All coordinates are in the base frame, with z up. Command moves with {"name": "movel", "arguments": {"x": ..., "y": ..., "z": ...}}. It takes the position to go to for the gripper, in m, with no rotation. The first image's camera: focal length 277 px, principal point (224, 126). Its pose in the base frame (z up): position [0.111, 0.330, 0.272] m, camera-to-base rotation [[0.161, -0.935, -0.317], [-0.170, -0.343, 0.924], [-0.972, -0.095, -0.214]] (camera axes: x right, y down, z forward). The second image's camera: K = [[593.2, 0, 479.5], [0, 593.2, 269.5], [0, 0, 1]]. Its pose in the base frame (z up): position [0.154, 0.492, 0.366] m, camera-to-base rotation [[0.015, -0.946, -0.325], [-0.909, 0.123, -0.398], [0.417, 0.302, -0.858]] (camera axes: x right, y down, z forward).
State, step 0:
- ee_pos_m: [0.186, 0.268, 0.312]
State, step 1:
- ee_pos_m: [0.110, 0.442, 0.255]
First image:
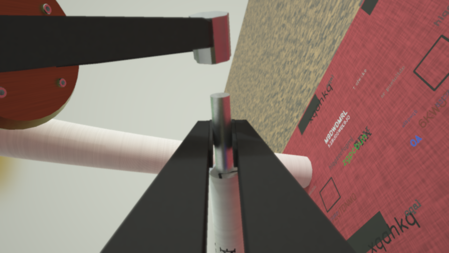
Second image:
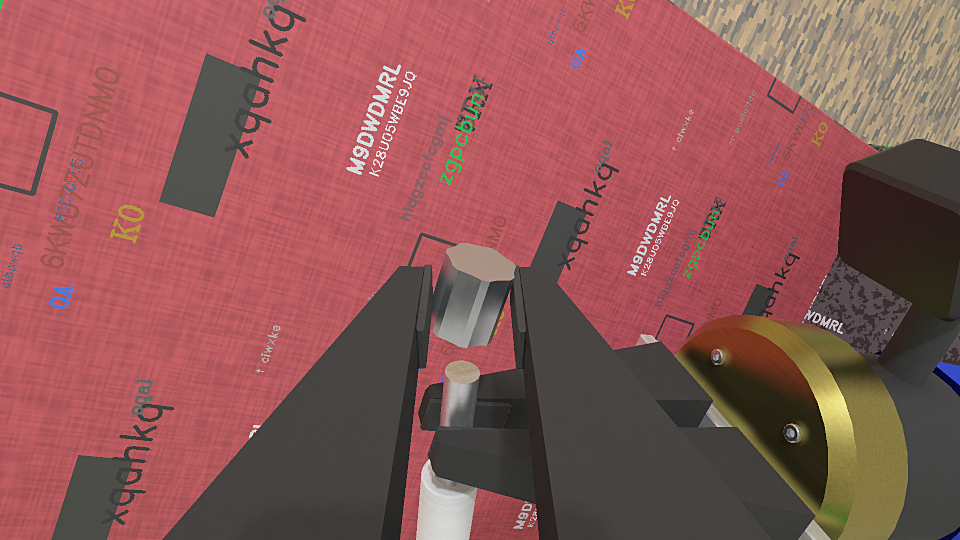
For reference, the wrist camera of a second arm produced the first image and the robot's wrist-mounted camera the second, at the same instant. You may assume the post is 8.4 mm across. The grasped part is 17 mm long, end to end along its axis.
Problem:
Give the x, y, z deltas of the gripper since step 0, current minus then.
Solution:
[-0.076, 0.174, -0.057]
